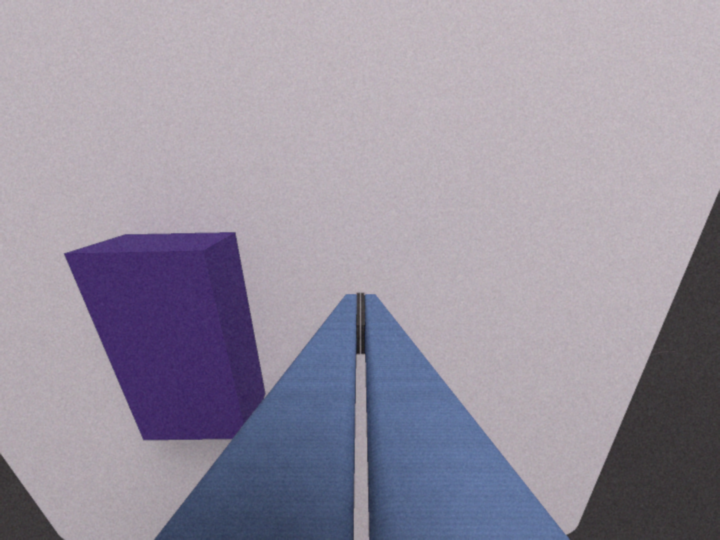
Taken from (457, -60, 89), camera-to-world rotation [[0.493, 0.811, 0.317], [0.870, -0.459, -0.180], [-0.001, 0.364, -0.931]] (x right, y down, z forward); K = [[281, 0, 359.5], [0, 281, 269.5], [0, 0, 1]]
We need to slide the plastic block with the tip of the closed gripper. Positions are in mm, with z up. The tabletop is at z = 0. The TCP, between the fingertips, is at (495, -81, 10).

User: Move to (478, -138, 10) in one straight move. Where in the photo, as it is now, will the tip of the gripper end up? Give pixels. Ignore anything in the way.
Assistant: (189, 339)

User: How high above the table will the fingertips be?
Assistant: 10 mm

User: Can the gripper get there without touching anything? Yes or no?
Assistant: No

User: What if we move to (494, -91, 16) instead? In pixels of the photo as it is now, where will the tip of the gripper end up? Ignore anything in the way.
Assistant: (329, 328)

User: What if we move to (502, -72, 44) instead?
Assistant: (415, 393)

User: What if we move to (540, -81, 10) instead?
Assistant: (420, 399)

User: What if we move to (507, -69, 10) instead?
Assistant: (411, 316)

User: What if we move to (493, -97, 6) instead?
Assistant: (318, 318)
